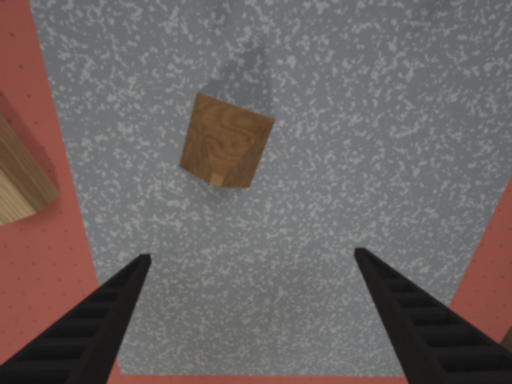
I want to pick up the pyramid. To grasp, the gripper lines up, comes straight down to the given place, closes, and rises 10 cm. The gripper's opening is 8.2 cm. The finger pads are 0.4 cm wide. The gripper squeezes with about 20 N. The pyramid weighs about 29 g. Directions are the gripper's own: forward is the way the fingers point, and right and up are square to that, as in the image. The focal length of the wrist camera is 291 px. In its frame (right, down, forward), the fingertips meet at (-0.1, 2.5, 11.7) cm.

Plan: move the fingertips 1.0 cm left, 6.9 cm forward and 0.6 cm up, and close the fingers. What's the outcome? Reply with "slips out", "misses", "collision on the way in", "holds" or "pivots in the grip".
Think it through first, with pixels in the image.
Open fingertips: (166, 176) and (301, 172)
Their height above the table: 1.3 cm
Way in: clear.
The fingers overlap it by 2.2 cm from their tips.
They meet a corner or a slope.
That's too steep for friction to hold.
Answer: slips out

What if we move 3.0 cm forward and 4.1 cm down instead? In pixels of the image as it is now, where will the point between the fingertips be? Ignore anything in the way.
(253, 280)

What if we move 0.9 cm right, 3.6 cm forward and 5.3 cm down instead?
(268, 286)
